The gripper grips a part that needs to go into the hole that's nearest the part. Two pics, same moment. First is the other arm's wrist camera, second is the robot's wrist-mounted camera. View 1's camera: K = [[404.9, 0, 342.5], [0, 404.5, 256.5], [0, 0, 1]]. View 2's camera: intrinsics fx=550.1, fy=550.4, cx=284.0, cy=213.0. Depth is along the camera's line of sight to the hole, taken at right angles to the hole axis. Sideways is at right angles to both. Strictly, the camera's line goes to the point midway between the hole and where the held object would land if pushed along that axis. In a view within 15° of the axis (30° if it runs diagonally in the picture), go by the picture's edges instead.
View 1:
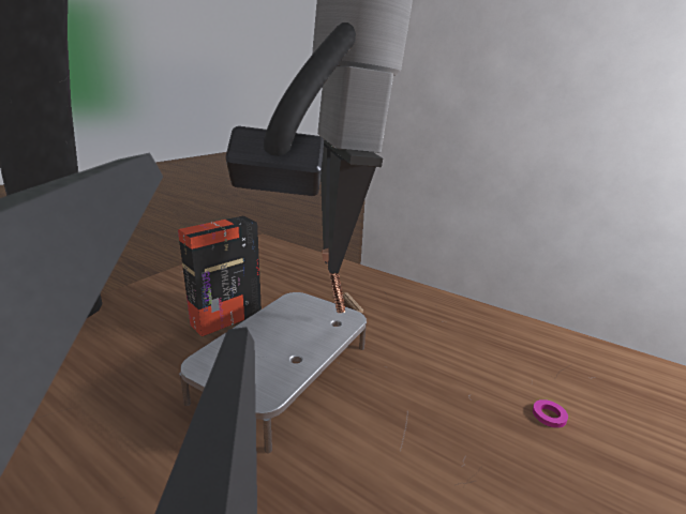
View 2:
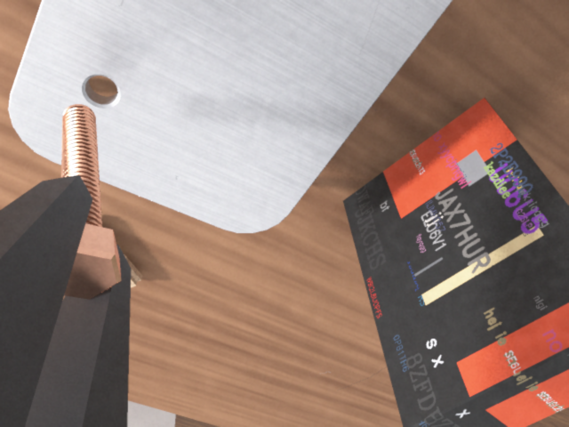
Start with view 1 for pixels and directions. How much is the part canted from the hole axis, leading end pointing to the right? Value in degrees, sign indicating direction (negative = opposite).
11.6
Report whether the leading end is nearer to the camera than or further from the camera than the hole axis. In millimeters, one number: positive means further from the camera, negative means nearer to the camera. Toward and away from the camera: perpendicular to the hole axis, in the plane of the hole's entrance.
1.1
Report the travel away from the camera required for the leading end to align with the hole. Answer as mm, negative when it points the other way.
-1.1
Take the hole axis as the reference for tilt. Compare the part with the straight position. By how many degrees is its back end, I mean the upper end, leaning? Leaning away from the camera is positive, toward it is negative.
+2.4°
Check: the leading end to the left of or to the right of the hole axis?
right
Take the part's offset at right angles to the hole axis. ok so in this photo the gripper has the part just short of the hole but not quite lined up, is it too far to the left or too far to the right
too far to the right
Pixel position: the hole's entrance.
[336, 323]
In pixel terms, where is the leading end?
[341, 311]
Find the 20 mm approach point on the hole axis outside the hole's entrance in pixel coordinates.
[337, 303]
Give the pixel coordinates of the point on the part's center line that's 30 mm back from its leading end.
[335, 279]
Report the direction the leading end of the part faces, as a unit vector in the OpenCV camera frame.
[0.16, 0.92, 0.36]
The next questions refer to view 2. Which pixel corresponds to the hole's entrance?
[101, 91]
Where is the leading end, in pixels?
[79, 116]
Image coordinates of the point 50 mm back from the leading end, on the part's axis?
[82, 255]
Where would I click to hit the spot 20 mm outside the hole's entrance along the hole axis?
[86, 129]
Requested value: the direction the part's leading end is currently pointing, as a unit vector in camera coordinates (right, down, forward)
[-0.28, -0.64, 0.71]
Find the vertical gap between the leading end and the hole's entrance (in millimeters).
11.7 mm
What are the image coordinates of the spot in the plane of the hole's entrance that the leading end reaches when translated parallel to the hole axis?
[88, 95]
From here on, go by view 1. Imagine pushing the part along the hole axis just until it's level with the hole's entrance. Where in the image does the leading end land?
[340, 322]
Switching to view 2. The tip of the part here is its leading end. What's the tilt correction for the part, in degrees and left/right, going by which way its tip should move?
11.4° right
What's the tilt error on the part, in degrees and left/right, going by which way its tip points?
11.4° left
